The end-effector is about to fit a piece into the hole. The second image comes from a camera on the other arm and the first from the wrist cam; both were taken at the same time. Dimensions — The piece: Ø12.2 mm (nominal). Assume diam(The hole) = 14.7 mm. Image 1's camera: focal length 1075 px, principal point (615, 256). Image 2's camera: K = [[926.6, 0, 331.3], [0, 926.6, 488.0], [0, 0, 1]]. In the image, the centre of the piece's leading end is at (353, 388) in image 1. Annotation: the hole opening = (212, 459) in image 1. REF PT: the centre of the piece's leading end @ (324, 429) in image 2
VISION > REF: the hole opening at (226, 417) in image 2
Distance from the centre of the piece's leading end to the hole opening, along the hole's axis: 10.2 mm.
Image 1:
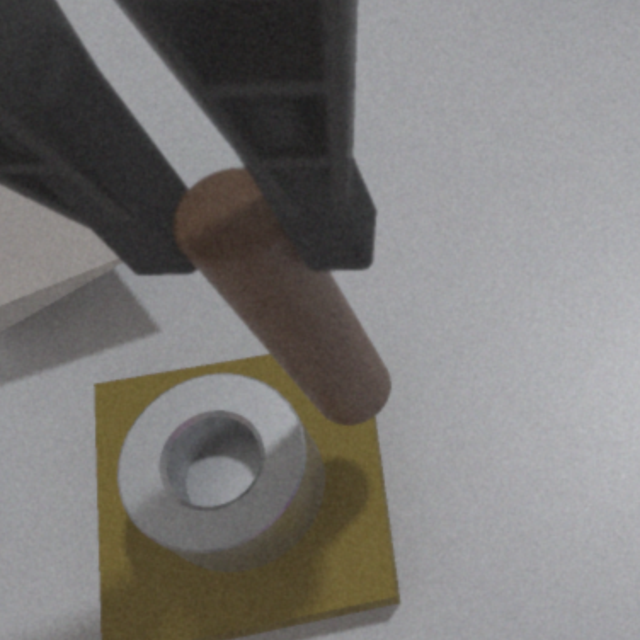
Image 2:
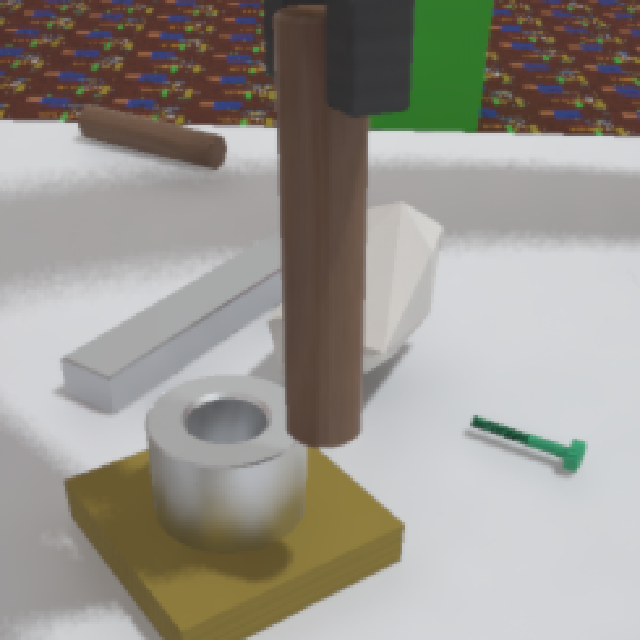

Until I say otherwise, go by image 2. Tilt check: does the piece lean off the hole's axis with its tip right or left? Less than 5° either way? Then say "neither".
neither

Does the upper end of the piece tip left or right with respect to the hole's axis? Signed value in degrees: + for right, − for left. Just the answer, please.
-1

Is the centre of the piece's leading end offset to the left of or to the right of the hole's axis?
right

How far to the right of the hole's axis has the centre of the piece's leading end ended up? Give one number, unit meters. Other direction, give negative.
0.0166

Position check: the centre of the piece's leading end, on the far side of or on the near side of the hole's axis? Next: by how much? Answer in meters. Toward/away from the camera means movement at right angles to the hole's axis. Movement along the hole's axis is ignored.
near side, 0.0182 m

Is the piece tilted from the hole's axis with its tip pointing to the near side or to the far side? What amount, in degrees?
near side, 5°

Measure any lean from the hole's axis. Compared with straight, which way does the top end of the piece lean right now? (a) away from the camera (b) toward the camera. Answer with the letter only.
a

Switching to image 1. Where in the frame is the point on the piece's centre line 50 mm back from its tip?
(258, 256)

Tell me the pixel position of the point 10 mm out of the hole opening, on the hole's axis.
(195, 443)

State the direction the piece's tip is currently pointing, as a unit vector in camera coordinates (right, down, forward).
[0.00, 0.42, 0.91]

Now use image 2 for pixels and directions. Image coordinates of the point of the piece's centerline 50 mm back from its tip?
(322, 101)

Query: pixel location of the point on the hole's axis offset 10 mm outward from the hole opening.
(224, 370)

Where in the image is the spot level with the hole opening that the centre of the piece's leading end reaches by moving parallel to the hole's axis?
(322, 479)

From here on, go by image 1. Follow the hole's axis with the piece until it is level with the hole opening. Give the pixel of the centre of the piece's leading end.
(361, 407)

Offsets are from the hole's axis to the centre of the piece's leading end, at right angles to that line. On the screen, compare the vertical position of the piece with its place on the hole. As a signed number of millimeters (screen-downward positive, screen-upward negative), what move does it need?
+9.3 mm

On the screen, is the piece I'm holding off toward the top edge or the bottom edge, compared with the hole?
top
